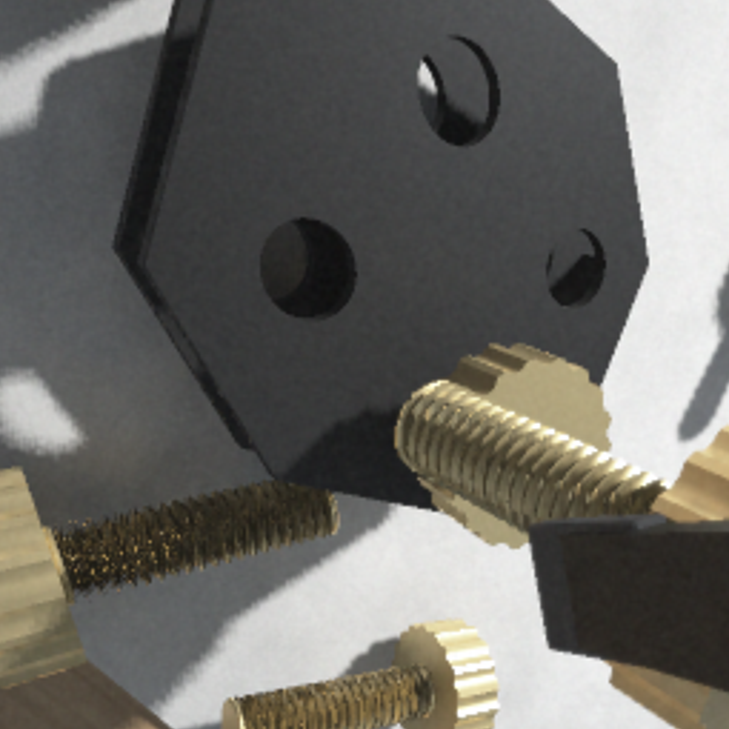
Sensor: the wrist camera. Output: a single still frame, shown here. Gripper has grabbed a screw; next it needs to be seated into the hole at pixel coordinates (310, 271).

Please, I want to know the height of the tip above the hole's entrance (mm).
39 mm
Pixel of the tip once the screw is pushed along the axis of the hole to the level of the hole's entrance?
[351, 379]
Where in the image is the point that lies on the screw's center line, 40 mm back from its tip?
[578, 501]
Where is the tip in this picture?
[432, 425]
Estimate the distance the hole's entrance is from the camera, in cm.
18.0 cm
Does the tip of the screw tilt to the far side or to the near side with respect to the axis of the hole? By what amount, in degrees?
Near side, 12°
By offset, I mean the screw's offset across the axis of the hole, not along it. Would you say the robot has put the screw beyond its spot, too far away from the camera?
Yes
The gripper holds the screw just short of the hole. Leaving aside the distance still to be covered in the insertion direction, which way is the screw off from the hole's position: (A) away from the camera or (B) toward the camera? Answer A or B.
A
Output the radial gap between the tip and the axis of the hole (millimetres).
26 mm
